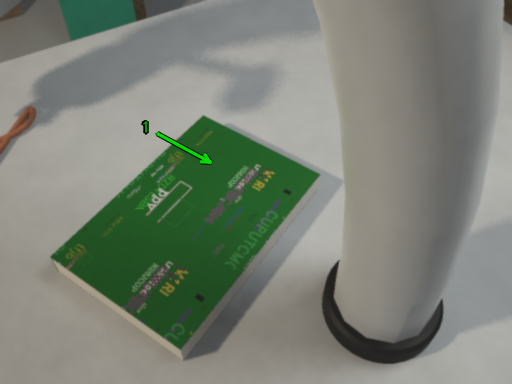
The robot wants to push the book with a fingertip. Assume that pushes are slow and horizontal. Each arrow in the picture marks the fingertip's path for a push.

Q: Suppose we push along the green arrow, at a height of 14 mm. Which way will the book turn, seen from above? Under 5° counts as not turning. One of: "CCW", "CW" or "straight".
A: CW
